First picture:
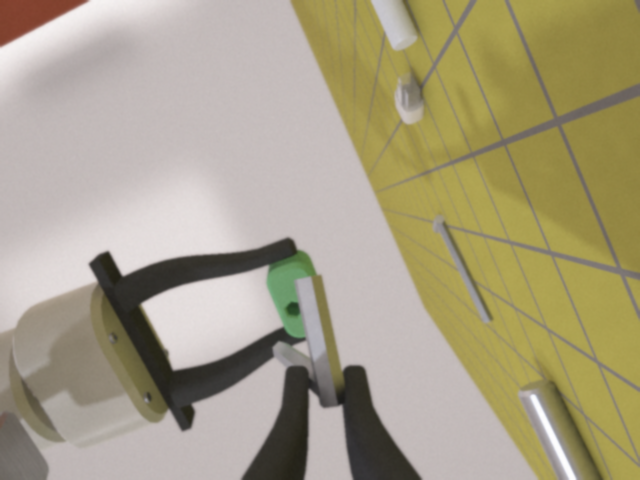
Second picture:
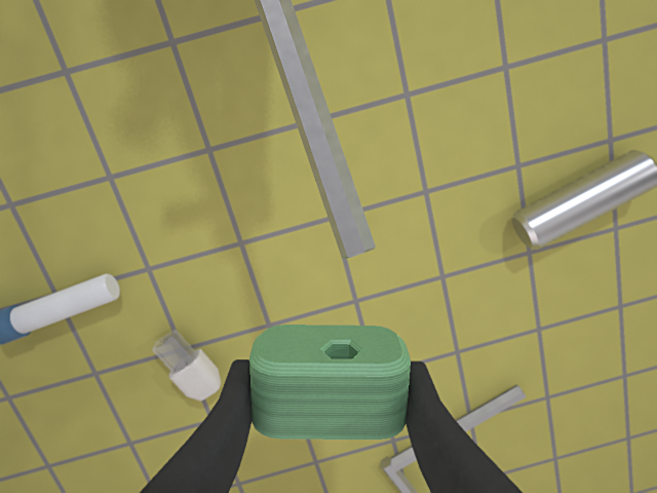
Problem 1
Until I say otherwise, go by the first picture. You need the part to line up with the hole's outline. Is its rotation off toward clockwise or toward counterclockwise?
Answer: It's off toward clockwise.
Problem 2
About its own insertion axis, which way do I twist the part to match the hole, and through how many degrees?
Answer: Counterclockwise, through 11 degrees.
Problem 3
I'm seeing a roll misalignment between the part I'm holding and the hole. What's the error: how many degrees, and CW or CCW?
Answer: 11° CW
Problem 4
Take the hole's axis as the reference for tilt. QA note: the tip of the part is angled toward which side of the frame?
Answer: Left
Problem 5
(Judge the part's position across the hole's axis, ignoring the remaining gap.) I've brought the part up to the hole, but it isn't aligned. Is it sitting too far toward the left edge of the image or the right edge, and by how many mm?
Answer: The left edge, 5 mm
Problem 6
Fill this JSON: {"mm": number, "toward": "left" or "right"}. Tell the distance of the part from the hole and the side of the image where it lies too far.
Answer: {"mm": 5, "toward": "left"}
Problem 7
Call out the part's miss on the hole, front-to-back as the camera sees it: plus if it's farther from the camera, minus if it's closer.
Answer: +5 mm
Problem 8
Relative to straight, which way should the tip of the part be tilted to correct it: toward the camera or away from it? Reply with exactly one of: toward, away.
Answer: toward
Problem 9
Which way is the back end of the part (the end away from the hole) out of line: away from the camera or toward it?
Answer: Toward it
